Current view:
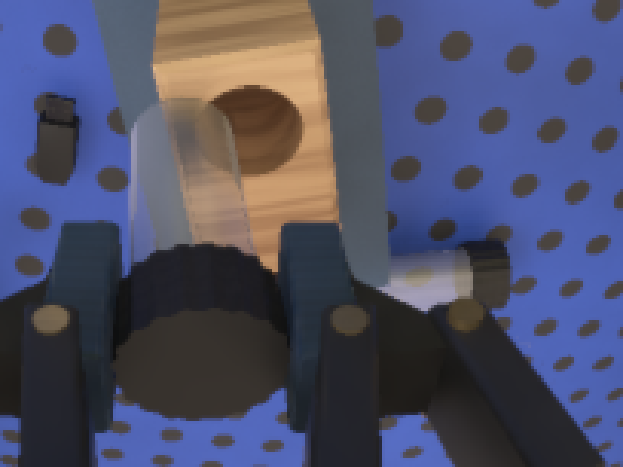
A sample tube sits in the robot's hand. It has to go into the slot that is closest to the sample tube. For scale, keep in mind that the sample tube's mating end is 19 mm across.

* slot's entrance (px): (249, 132)
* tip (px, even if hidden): (181, 137)
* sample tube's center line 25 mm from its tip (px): (189, 222)
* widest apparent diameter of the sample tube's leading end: 91 px
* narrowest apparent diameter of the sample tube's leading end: 75 px
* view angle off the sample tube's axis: 33 deg
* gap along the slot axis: 1 mm
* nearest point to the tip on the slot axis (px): (249, 134)
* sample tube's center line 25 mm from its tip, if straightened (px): (178, 224)
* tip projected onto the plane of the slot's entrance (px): (182, 135)

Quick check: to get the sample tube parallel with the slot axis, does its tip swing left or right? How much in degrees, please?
4 deg right

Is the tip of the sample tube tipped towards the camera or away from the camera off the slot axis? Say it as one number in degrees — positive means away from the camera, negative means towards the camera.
1
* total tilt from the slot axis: 4 deg
